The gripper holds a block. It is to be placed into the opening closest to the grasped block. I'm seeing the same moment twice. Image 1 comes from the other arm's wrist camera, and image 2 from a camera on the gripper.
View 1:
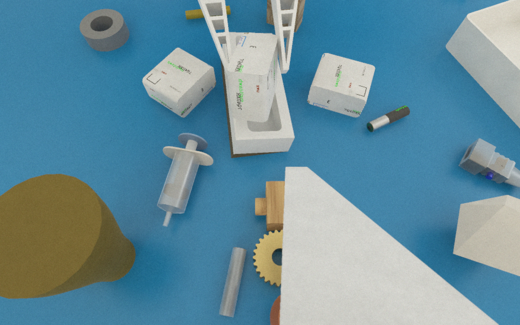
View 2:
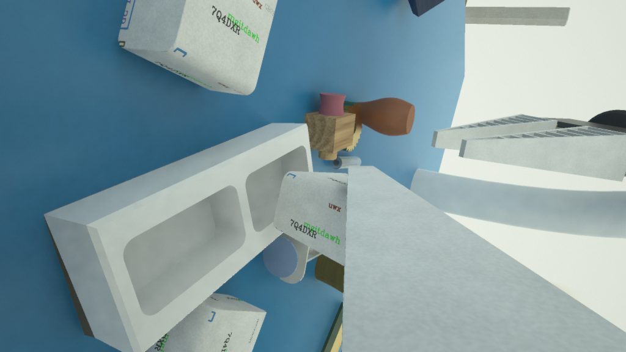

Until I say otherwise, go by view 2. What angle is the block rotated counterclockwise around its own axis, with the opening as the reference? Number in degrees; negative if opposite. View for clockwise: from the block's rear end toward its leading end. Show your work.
Across its leading end, its midline runs from (308, 224) to (320, 172)
Matched to the opening, that would run from (314, 222) to (314, 173)
So it's rolled about 20° clockwise
=> -20
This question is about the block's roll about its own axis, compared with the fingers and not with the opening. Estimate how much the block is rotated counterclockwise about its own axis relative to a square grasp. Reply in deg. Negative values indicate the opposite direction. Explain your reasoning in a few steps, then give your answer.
Across its leading end, its midline runs from (308, 224) to (320, 172)
Square in the fingers, that would run from (314, 222) to (314, 173)
So it's rolled about 20° clockwise
=> -20
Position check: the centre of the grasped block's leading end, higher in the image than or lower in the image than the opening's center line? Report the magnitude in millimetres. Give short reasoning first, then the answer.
Leading end at (314, 198), opening at (282, 185)
Gap along the axis ≈ 15.3 mm
Pushed straight in, it lands at (289, 195)
Its miss has a component of 9.3 px down in the image
Scale that way ≈ 1.88 px/mm
Offset = 9.3 / 1.88 = 4.9 mm
=> 4.9 mm lower
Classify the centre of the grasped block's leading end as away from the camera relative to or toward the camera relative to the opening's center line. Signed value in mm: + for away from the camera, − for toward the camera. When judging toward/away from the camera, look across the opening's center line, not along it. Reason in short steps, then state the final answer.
View 2: leading end at (314, 198), opening at (282, 185)
View 1: leading end at (255, 99), opening at (261, 105)
Let g be the gap along the axis, d the offset away from view 2's camera, and s the offset downward in view 2
s ≈ 5.0 mm
In view 2 it looks 17.2 mm out along the axis: 0.82 g + 0.57 d - 0.01 s = 17.2
In view 1 it looks 3.6 mm out along the axis: 0.62 g - 0.78 d + 0.09 s = 3.6
Solving: g = 15.4 mm, d = 8.2 mm
=> 8.2
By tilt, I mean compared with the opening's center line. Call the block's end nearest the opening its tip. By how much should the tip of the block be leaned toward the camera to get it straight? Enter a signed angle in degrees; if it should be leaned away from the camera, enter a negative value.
9°
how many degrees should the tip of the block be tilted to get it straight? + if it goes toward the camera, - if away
+9°
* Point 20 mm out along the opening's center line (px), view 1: (265, 90)
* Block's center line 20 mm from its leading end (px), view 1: (255, 79)
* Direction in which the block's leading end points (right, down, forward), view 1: [0.02, 0.63, 0.77]
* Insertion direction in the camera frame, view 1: [-0.15, 0.45, 0.88]
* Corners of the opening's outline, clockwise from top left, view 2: (243, 177), (305, 143), (311, 191), (255, 236)
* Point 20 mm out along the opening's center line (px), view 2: (315, 189)
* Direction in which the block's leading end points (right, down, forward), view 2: [-0.74, -0.28, 0.61]
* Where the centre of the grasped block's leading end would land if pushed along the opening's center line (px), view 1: (253, 110)
